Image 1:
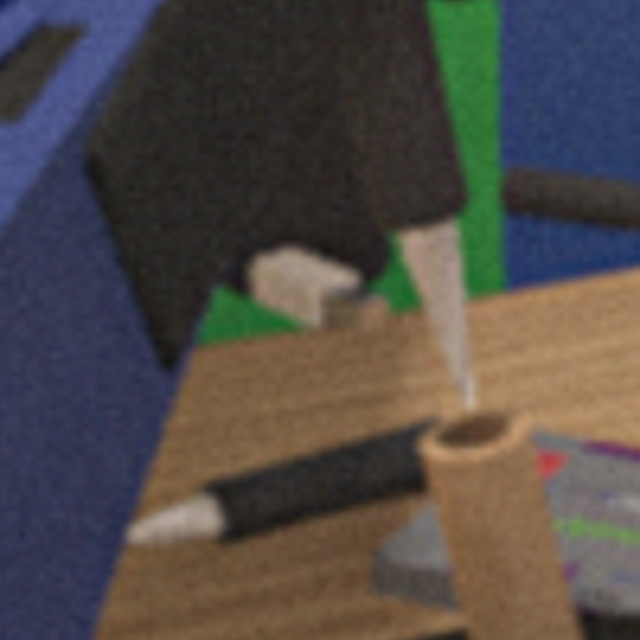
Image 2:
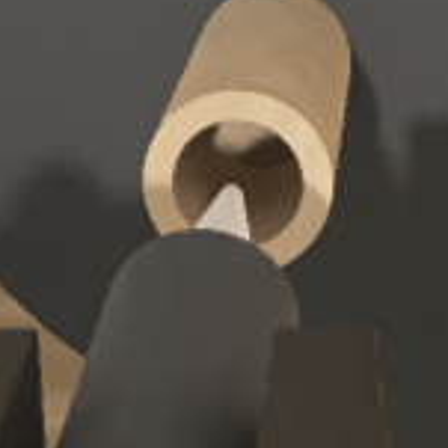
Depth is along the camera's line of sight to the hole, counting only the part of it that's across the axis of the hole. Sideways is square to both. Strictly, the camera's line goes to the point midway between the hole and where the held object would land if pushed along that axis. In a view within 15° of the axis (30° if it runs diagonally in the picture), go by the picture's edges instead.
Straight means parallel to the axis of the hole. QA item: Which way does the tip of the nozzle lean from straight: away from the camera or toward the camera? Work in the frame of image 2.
The tip leans 3.2° toward the camera.
